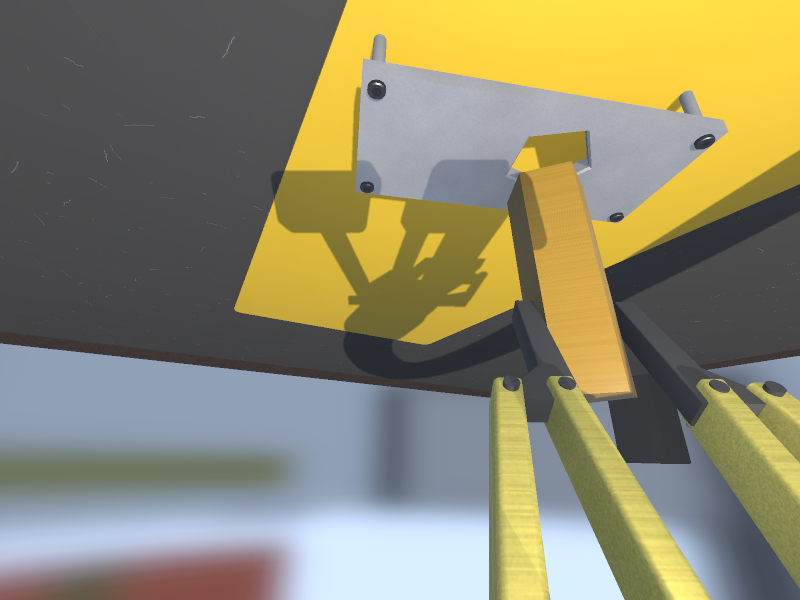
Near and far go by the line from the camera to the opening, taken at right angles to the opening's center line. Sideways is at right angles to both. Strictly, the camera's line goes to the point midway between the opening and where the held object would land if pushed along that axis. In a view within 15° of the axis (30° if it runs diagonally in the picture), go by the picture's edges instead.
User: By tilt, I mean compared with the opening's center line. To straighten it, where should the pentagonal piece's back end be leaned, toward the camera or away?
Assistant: It should be leaned toward the camera.

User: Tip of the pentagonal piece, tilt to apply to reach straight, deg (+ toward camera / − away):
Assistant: -2°

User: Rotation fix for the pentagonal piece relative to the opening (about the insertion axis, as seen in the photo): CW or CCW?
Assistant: CW

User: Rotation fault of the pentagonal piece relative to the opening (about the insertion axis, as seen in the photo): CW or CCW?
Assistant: CCW

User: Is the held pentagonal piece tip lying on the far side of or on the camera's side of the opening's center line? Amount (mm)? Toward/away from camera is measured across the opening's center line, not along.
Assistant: far side, 6.3 mm

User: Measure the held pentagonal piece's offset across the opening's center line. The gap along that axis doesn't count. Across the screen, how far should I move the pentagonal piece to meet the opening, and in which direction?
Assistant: 4.3 mm to the right

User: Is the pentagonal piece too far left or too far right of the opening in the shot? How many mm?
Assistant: Left, 4.3 mm

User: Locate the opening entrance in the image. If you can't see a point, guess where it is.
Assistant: (550, 162)

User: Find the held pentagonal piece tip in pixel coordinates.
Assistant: (544, 188)

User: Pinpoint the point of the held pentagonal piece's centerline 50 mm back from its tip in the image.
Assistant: (565, 290)

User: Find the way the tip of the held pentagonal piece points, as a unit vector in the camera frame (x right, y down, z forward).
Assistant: [-0.03, -0.92, 0.39]

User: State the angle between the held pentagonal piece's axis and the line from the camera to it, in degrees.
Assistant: 54°

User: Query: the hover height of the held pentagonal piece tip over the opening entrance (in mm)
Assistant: 7.7 mm

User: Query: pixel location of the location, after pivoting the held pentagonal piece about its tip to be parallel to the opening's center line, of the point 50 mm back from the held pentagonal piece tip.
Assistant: (561, 289)

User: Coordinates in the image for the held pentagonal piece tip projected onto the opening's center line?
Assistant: (552, 176)

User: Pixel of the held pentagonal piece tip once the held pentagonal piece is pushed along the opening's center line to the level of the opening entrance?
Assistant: (541, 174)
